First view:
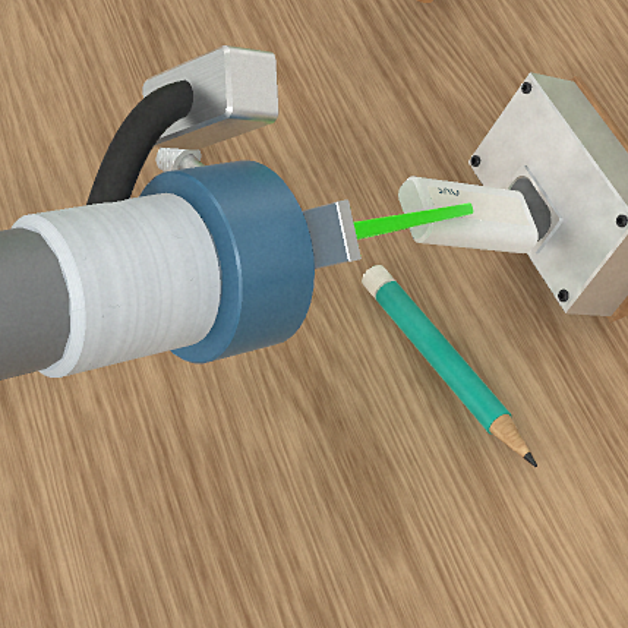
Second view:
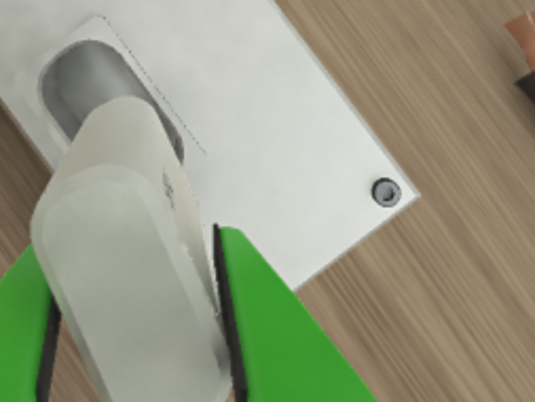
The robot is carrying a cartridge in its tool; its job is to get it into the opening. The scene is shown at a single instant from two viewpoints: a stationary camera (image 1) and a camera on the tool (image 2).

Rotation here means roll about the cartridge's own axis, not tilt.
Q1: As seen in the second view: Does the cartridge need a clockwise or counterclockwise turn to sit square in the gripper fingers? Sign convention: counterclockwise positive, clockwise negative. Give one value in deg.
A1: -24.9
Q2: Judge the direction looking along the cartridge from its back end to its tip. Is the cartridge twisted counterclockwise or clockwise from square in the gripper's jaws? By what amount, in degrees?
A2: counterclockwise, 24.9 deg
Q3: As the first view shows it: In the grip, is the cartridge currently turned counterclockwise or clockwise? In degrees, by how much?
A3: counterclockwise, 24.9 deg
